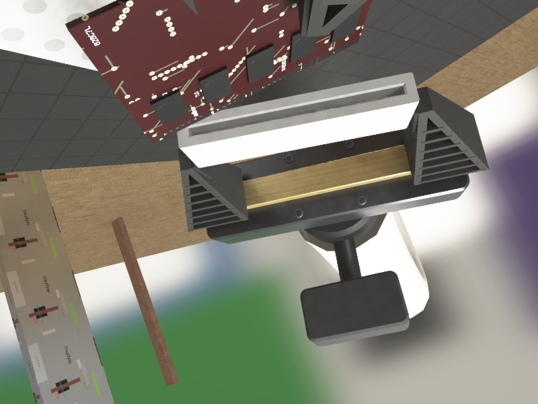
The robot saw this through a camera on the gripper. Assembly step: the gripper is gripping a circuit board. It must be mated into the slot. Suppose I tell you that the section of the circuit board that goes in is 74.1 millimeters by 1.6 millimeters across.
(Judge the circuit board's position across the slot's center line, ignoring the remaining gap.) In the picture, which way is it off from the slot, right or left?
left
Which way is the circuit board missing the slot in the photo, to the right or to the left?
It's missing it to the left.
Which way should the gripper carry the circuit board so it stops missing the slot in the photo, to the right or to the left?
It should carry it to the right.
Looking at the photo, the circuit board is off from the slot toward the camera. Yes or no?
No
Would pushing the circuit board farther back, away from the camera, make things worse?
Yes
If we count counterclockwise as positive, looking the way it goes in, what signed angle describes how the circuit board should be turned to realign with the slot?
-19.2°
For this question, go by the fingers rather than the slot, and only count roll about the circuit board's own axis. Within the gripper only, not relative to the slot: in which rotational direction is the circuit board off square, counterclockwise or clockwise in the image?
Counterclockwise
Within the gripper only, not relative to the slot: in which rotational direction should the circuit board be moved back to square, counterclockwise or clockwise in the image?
Clockwise
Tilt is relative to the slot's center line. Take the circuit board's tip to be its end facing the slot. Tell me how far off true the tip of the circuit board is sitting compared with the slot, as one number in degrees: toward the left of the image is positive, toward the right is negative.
6.6°
